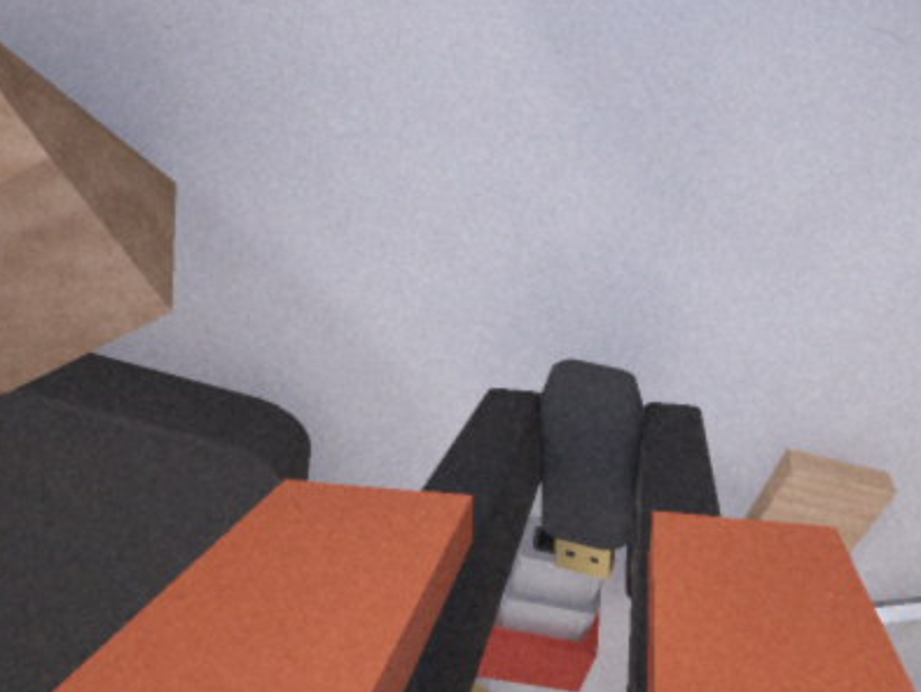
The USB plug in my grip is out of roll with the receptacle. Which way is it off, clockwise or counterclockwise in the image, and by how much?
Clockwise, by 14°.
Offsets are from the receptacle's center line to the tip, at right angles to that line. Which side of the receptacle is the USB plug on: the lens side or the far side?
the lens side
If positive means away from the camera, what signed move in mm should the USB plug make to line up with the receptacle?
+5.6 mm
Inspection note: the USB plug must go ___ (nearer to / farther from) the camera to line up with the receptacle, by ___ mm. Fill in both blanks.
Farther from, 5.6 mm
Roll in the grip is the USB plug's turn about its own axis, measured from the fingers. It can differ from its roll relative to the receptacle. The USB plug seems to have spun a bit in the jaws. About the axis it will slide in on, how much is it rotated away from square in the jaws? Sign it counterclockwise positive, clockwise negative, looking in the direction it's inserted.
-12°
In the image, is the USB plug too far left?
No
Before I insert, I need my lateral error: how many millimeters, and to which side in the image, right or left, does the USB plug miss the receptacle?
5.7 mm, right
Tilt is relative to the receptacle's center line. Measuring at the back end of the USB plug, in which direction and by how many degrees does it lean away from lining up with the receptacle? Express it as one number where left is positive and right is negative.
+13°
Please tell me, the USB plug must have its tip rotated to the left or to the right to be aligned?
To the left.
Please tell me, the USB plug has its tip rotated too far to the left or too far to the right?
Too far to the right.
